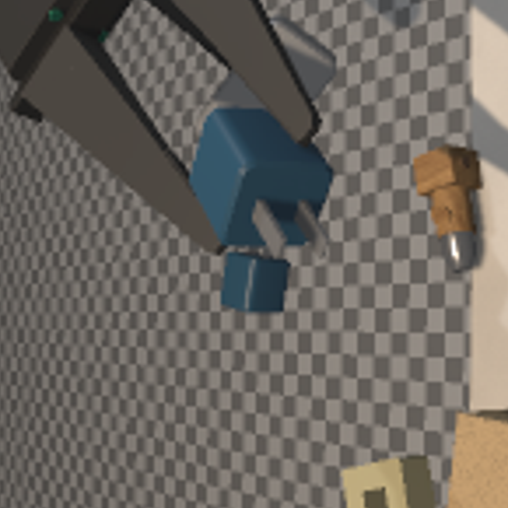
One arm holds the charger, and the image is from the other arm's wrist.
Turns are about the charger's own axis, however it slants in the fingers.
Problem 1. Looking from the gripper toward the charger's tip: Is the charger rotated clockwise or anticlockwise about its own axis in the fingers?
clockwise
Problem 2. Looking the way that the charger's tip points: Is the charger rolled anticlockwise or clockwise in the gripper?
clockwise
